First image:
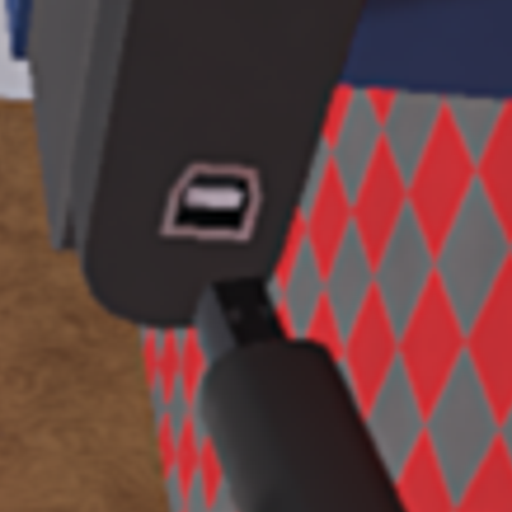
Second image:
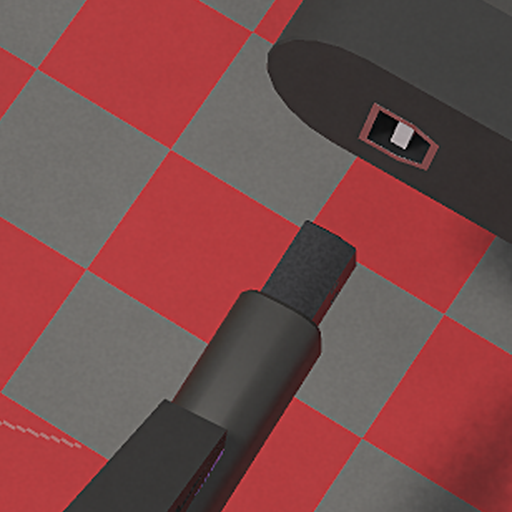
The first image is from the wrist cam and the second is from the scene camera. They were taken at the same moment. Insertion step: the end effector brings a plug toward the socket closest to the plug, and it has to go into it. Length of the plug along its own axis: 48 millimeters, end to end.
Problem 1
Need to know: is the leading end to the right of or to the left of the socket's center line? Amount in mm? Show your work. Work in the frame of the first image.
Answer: Leading end at (232, 303), socket at (214, 202)
Gap along the axis ≈ 18.0 mm
Pushed straight in, it lands at (206, 201)
Its miss has a component of 7.8 px left
Scale that way ≈ 8.74 px/mm
Offset = 7.8 / 8.74 = 0.9 mm
Answer: 0.9 mm left

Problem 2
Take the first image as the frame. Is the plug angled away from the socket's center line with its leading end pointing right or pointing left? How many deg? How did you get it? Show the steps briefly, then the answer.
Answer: Leading end at (232, 303)
20 mm back along its center line: (288, 437)
If it were straight, that would be at (266, 437)
The difference has a component of 21.6 px right
At about 10.35 px/mm, that's 21.6 / 10.35 = 2.1 mm
Its rear end leans asin(2.1 / 20) = 6° that way, so its leading end points left
Answer: 6° left

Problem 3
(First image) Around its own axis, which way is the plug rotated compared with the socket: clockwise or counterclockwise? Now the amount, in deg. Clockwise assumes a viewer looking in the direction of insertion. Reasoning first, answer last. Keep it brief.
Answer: Across its leading end, its midline runs from (195, 308) to (267, 298)
Matched to the socket, that would run from (196, 304) to (266, 302)
So it's rolled about 8° counterclockwise
Answer: 8° counterclockwise

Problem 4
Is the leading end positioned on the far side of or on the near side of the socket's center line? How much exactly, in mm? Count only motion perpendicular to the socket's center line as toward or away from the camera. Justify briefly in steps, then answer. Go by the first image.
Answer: The first image: leading end at (232, 303), socket at (214, 202)
The second image: leading end at (331, 243), socket at (399, 139)
Let g be the gap along the axis, d the offset away from the first image's camera, and s the offset to the right in the first image
s ≈ -0.9 mm
In the first image it looks 10.8 mm out along the axis: 0.62 g + 0.79 d = 10.8
In the second image it looks 15.5 mm out along the axis: 0.89 g + 0.21 d + 0.41 s = 15.5
Solving: g = 17.9 mm, d = -0.4 mm
Answer: 0.4 mm to the near side

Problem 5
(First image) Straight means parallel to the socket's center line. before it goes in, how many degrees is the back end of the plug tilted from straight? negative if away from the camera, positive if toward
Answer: -3°

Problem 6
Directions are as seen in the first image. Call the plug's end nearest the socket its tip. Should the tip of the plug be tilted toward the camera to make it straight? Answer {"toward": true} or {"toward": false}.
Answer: {"toward": false}
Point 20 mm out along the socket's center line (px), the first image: (244, 316)
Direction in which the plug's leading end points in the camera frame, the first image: [-0.21, -0.75, 0.63]
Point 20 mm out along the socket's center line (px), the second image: (322, 258)
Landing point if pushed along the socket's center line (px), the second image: (401, 135)
